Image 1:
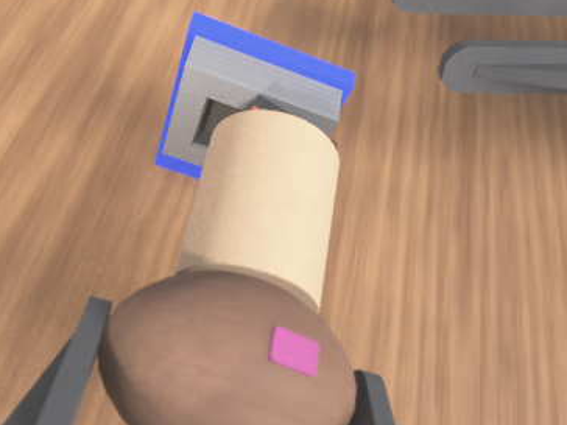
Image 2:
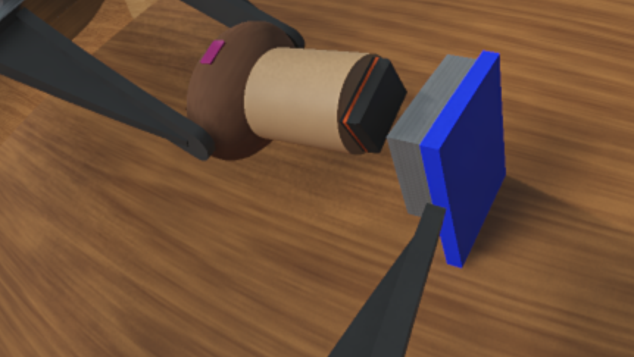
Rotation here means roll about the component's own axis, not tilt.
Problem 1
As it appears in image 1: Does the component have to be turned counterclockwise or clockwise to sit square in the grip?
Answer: Counterclockwise
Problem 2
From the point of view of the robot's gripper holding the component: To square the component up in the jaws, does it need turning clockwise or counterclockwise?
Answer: Counterclockwise
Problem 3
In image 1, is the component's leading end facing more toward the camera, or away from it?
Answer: Away
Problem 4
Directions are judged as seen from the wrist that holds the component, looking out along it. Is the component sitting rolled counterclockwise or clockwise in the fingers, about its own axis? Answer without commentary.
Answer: Clockwise
